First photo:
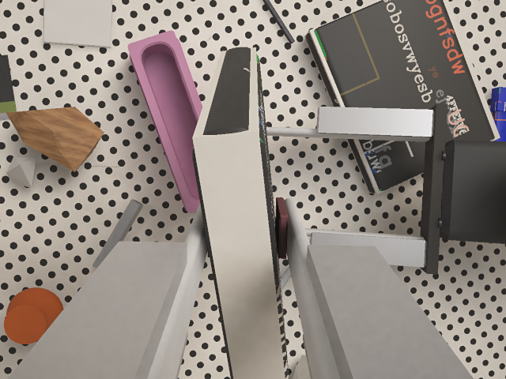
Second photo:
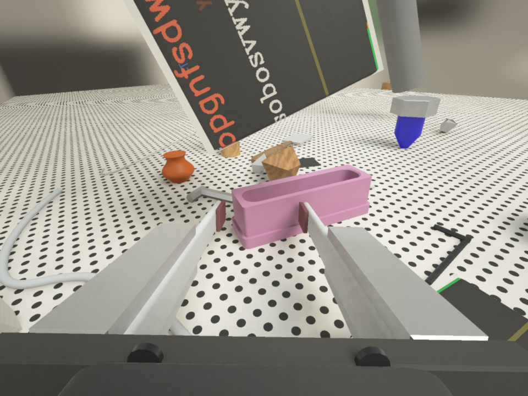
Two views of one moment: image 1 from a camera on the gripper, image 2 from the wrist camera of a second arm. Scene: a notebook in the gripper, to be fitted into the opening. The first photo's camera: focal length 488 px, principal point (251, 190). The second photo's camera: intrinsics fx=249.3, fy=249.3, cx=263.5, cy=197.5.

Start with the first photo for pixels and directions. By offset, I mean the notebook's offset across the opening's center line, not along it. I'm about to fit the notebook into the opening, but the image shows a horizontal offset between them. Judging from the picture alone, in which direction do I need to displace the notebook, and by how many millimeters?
Left, 32 mm.
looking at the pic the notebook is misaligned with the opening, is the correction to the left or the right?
to the left
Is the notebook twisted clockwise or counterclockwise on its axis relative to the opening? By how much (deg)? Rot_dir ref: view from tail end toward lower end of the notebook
clockwise, 12 degrees
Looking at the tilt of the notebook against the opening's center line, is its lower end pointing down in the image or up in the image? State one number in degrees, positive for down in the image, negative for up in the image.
-22
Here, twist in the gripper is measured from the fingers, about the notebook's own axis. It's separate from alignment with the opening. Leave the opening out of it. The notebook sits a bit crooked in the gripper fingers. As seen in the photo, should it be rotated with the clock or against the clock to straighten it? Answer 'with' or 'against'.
with
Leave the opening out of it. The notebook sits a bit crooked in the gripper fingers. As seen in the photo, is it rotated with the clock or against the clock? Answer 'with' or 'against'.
against
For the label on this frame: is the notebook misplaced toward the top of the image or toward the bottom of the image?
Bottom
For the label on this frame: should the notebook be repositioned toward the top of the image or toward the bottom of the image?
Top
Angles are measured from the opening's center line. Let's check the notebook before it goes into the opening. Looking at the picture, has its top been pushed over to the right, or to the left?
Left
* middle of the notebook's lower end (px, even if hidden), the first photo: (249, 146)
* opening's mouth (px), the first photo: (181, 123)
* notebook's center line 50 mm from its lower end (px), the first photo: (249, 195)
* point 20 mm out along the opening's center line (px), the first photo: (179, 120)
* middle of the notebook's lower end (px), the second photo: (293, 112)
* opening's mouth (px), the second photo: (304, 182)
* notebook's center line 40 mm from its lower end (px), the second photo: (256, 18)
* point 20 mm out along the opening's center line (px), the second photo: (305, 154)
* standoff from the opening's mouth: 53 mm
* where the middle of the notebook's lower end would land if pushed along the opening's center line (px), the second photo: (291, 208)
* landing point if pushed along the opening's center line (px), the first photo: (239, 148)
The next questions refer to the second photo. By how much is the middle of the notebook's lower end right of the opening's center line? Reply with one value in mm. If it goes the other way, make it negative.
-7
